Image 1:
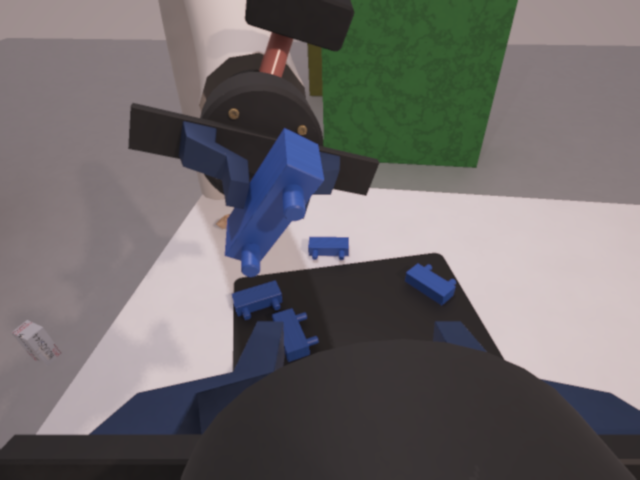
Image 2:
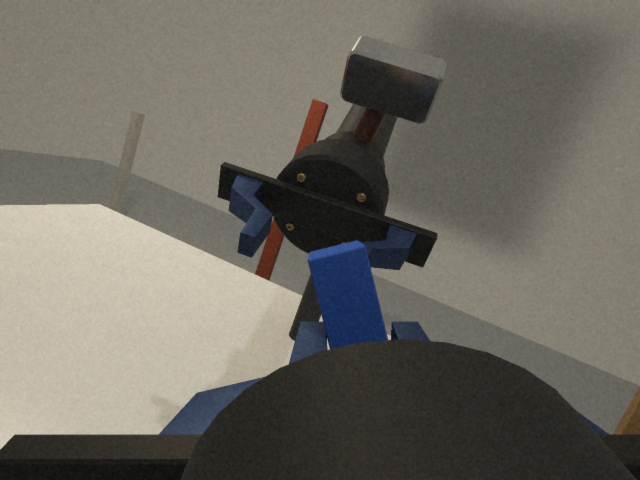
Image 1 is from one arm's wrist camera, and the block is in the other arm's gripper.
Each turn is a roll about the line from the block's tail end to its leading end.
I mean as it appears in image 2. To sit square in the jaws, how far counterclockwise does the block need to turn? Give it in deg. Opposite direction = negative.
-14
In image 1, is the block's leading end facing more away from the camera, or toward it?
toward
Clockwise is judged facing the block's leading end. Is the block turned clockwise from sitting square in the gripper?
yes
